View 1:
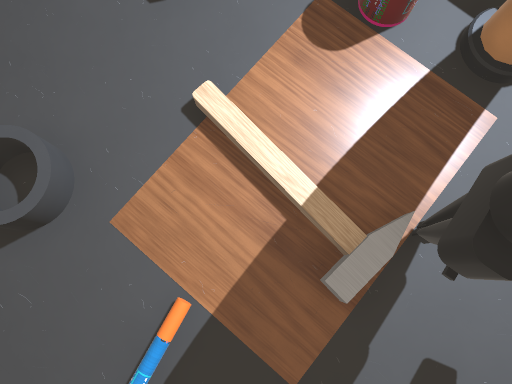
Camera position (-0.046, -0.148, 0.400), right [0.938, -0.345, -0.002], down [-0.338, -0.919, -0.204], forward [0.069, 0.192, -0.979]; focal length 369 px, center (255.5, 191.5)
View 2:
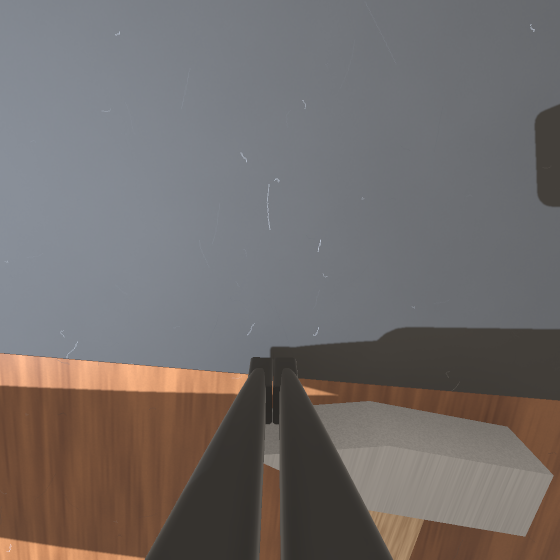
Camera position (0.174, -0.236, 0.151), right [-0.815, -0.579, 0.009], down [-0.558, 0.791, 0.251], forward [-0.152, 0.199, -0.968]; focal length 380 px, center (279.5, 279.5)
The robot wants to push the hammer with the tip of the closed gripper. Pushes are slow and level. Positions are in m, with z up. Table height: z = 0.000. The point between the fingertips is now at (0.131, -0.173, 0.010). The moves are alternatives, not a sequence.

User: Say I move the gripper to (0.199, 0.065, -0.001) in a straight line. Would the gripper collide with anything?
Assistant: Yes.

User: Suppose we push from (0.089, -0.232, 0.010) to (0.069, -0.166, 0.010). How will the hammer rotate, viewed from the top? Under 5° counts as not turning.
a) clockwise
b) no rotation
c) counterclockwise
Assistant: c

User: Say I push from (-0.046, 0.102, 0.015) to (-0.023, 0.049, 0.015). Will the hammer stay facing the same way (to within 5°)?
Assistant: Yes

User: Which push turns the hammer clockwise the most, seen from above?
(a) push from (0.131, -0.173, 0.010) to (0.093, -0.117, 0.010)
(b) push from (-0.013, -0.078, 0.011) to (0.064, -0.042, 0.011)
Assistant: (b)
